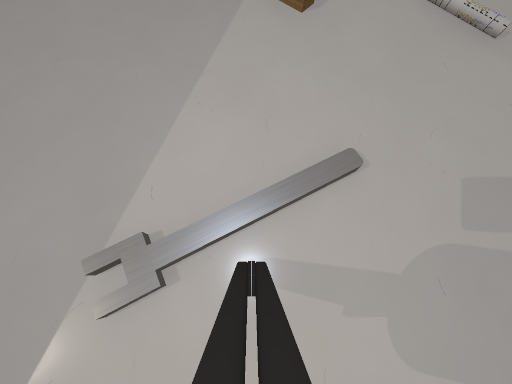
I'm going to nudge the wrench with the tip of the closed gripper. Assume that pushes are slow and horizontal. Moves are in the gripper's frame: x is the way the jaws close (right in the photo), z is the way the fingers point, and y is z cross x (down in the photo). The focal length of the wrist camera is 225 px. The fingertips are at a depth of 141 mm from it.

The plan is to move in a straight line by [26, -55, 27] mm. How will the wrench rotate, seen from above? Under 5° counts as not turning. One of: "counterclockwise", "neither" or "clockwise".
counterclockwise

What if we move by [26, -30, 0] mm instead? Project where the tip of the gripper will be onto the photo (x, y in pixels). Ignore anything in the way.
[293, 222]
